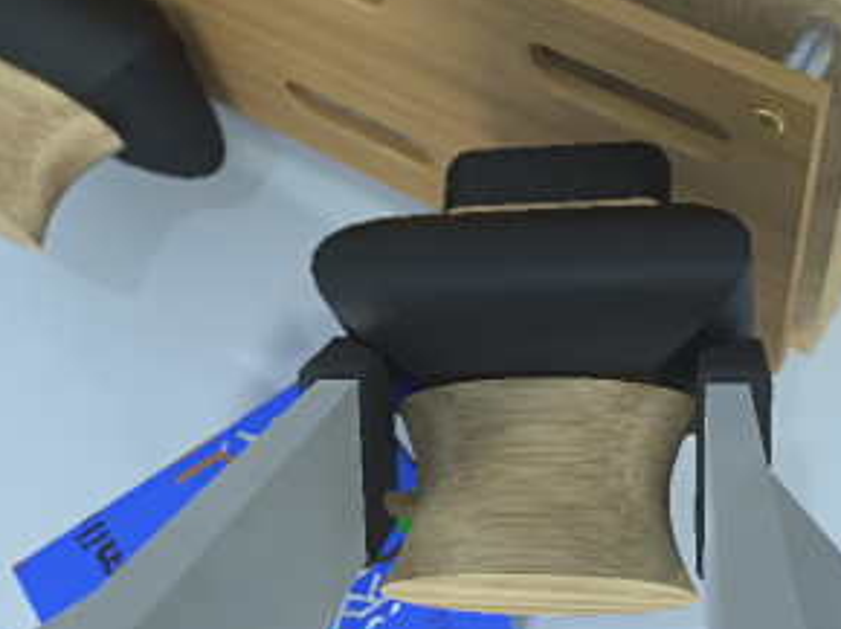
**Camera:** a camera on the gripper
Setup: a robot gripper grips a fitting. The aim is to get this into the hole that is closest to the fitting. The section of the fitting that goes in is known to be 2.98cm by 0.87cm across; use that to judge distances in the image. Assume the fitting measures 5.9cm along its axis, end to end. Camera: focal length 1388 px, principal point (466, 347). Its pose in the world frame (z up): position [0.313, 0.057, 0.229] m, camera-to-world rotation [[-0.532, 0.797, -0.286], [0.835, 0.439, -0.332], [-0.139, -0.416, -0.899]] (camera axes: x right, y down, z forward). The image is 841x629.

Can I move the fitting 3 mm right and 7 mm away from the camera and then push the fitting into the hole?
Not yet. That move goes the wrong way. Swing the fitting's tail end 26° left and 12° away from the camera, pivoting on its tip. Twist it 4° clockwise, as seen from its tail end. Shift the fitting 3 mm right and 7 mm toward the camera. Then guide it straight in.
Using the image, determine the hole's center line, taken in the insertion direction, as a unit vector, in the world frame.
[-1.00, 0.00, 0.00]
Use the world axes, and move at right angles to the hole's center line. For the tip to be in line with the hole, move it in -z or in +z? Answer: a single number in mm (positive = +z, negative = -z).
+6
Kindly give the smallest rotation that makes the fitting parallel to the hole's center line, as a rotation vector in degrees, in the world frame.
[0, 1, -29]
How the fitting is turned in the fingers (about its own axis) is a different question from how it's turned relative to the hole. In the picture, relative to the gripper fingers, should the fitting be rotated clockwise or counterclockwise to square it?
It should be rotated clockwise.
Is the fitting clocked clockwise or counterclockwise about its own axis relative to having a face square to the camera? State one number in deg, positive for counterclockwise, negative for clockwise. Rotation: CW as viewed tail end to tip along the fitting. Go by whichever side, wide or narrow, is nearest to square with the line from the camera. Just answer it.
+10
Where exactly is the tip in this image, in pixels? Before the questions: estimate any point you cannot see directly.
(557, 162)
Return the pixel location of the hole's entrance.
(625, 103)
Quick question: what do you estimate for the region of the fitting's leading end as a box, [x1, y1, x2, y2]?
[452, 141, 665, 182]
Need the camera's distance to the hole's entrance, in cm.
18.3 cm
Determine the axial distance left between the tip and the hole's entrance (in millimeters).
9 mm
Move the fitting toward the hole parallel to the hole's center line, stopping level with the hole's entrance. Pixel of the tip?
(591, 113)
